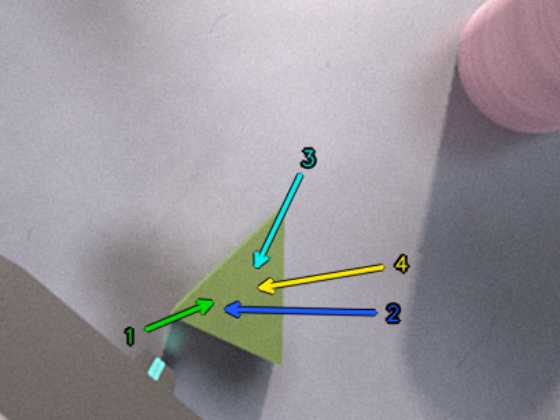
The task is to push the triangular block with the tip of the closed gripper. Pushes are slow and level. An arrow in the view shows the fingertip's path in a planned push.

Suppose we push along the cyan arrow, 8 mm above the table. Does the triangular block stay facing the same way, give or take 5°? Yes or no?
Yes
